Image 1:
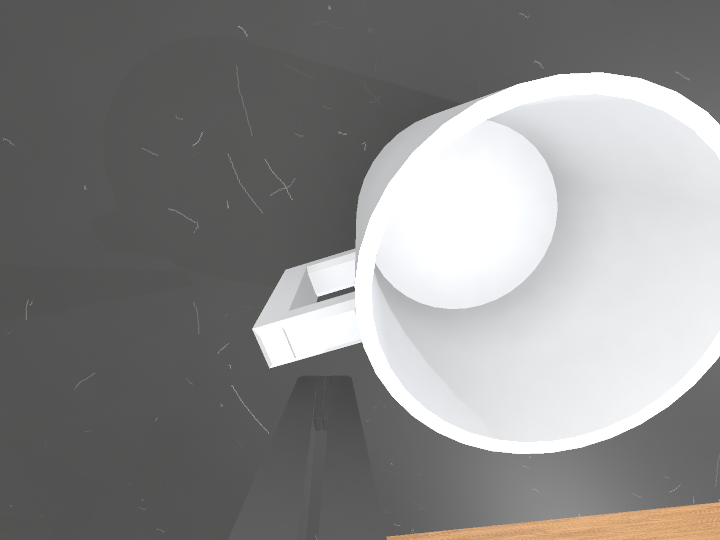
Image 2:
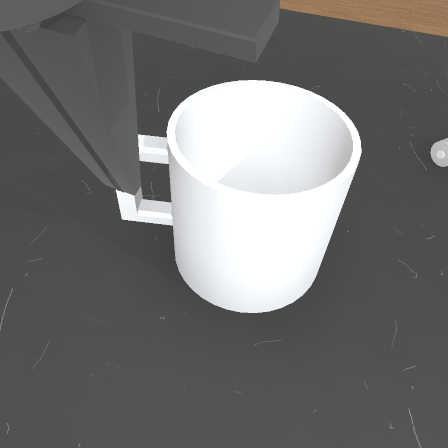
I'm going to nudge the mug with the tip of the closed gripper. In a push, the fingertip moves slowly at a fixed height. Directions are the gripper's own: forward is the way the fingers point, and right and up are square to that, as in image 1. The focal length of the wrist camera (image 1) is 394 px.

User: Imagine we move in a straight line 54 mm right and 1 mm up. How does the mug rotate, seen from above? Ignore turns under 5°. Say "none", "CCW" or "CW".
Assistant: CCW

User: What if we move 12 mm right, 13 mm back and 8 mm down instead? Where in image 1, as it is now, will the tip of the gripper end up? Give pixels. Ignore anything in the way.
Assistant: [369, 437]

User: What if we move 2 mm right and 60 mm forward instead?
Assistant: [340, 270]

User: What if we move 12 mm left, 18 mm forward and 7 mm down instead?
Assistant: [295, 355]

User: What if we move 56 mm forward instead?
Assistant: [334, 275]

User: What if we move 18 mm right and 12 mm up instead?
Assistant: [389, 351]
